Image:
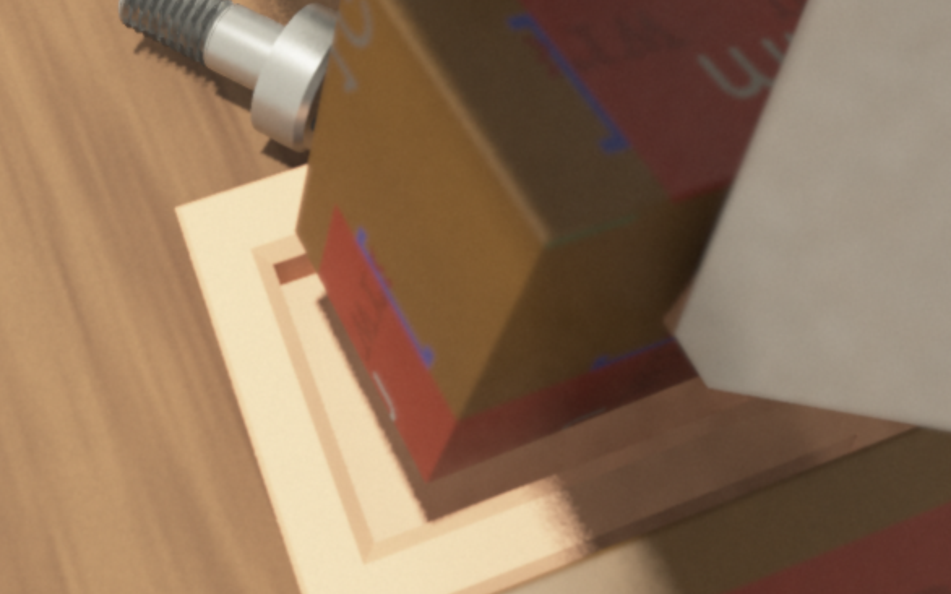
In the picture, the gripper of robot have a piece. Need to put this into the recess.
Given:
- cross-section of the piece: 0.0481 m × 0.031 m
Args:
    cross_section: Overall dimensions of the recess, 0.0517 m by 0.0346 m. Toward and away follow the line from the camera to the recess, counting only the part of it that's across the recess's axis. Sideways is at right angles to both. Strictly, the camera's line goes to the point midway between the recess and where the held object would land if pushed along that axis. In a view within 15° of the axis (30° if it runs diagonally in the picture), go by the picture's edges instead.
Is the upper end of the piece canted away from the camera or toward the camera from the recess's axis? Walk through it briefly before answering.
If it were straight, the piece would be seen about 24° from end-on
It's seen about 39° from end-on
Its upper end leans 39 - 24 = 15° away from the camera, so its bottom points toward the camera
Final answer: Away

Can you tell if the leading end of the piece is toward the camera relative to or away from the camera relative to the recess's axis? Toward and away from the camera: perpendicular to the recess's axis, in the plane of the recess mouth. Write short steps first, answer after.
Bottom at [550, 284], recess at [529, 315]
Gap along the axis ≈ 8.5 mm
Pushed straight in, it lands at [539, 312]
Its miss has a component of 6.1 px away from the camera
Scale that way ≈ 7.97 px/mm
Offset = 6.1 / 7.97 = 0.8 mm
Final answer: Away

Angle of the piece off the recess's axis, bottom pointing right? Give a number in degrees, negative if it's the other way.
-3

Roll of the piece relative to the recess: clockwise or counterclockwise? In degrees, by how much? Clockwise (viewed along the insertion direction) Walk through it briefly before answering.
Across its bottom, its midline runs from [483, 182] to [627, 401]
Matched to the recess, that would run from [491, 180] to [618, 404]
So it's rolled about 4° counterclockwise
Final answer: Counterclockwise, 4°

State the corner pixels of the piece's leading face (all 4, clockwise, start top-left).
[299, 235], [644, 136], [799, 334], [426, 480]

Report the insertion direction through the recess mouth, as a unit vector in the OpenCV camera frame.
[0.02, 0.47, 0.88]

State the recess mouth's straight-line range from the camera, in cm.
13.3 cm

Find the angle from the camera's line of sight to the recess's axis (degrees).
22°

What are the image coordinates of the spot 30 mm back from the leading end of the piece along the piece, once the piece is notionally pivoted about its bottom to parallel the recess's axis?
[605, 152]
